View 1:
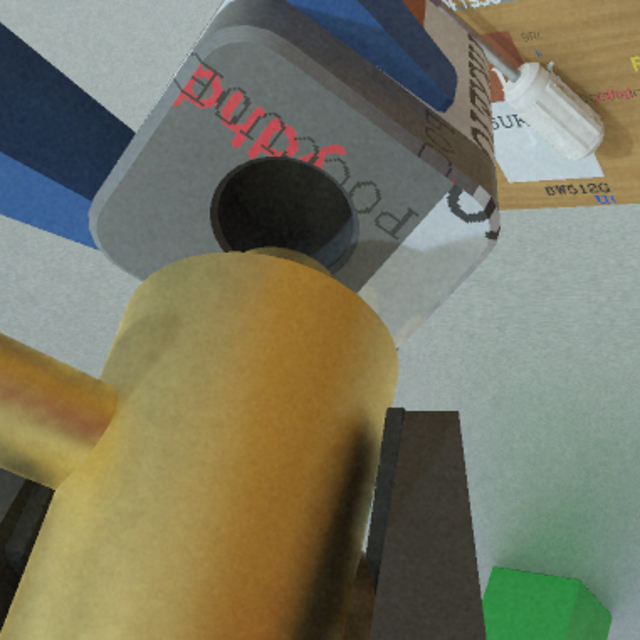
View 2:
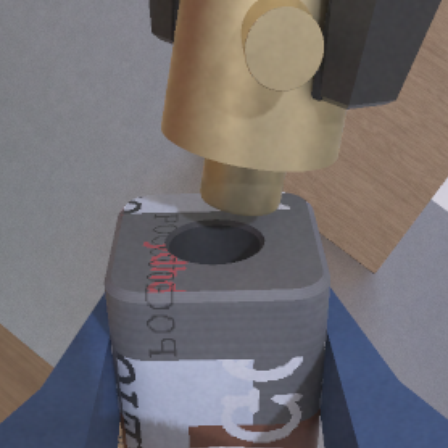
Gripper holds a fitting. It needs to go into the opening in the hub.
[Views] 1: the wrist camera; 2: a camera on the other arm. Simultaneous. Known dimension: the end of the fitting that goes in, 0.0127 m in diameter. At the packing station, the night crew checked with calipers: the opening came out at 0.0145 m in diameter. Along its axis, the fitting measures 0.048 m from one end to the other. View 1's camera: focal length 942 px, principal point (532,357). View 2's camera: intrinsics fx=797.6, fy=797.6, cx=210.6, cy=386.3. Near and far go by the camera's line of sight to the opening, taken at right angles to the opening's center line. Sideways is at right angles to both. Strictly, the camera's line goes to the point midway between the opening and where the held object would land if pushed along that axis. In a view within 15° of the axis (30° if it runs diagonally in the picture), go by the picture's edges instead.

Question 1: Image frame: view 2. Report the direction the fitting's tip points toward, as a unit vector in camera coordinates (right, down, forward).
[-0.14, 0.82, 0.55]

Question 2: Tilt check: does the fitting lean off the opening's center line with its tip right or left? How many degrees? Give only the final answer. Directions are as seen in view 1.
right, 1 degree

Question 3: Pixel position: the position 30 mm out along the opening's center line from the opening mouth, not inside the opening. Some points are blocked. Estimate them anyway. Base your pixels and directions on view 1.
(233,401)

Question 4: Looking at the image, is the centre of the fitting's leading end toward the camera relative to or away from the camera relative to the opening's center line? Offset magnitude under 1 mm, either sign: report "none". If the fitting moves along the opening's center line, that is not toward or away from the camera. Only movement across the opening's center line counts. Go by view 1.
away

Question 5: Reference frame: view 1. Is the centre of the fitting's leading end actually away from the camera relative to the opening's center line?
yes

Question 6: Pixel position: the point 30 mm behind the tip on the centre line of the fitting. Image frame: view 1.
(213,527)

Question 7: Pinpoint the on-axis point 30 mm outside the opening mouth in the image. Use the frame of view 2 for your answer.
(210,40)

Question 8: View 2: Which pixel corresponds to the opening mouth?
(214,241)

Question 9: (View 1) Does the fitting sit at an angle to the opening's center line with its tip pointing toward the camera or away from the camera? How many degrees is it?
toward, 10 degrees

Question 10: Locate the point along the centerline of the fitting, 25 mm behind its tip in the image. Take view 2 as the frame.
(268,31)

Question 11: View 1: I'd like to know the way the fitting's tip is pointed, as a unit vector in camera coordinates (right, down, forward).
[0.01, -0.72, 0.69]

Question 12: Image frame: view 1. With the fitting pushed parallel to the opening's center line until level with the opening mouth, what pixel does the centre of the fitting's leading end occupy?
(290,264)

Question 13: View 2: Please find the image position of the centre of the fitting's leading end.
(239,200)

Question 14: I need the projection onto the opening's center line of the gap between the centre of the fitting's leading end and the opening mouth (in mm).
5 mm

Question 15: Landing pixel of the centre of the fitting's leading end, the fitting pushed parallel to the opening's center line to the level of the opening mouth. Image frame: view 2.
(239,231)

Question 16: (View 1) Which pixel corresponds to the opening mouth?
(285,224)

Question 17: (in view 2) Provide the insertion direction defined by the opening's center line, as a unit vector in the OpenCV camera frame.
[0.02, 0.80, 0.60]

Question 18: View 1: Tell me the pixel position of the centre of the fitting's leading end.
(283,290)

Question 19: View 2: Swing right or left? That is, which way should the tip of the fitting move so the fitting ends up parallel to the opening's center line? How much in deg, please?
right, 10 degrees

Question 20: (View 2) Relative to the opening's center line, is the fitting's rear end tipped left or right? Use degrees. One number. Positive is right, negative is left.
10
